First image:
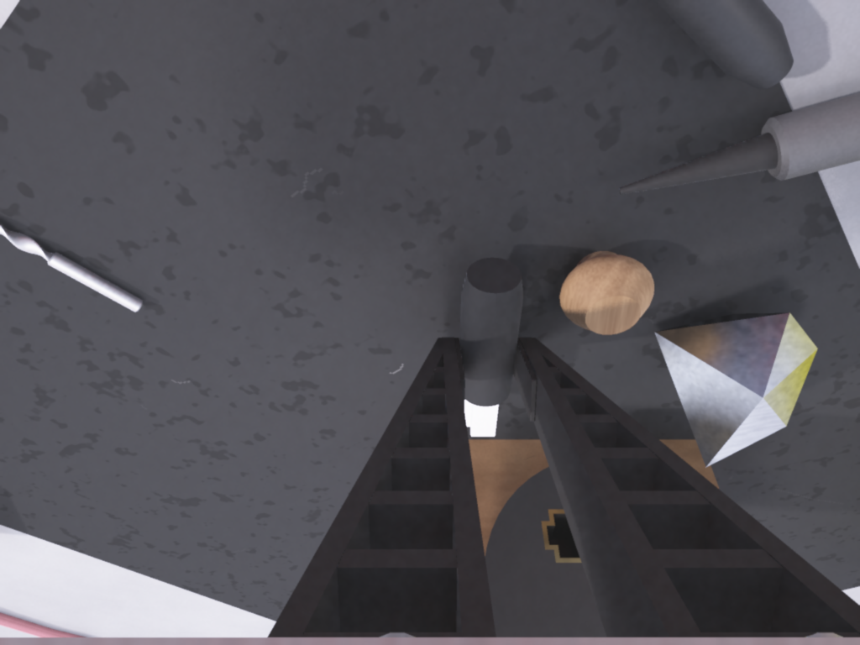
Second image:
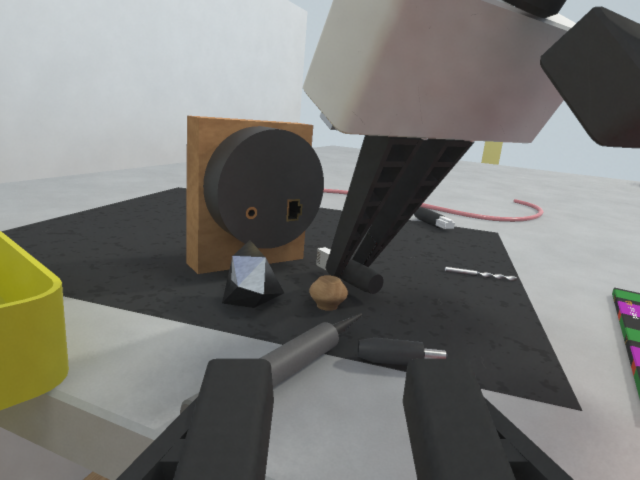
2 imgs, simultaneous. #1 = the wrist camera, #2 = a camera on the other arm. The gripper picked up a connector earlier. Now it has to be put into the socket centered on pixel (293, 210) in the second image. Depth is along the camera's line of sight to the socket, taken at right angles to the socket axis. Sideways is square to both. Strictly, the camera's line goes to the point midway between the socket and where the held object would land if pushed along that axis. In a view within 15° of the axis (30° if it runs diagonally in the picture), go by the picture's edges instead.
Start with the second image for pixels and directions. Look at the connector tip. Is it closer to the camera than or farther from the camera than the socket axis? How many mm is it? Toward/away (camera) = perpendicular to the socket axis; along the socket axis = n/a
33 mm farther
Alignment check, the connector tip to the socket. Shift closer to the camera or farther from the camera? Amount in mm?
33 mm closer
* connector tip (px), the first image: [481, 419]
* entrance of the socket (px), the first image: [569, 535]
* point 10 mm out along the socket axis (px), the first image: [576, 516]
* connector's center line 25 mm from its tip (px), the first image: [486, 362]
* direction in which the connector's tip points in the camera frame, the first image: [0.01, 0.69, 0.72]
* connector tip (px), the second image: [320, 256]
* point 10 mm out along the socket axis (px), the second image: [301, 213]
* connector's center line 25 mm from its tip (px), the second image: [343, 267]
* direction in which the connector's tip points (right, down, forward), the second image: [-0.58, -0.26, 0.77]
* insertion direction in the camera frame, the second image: [-0.57, -0.27, 0.77]
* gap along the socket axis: 6 mm
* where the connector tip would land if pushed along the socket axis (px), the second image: [316, 253]
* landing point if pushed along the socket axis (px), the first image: [480, 430]
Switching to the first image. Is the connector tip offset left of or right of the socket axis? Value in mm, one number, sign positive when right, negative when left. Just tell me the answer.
-29
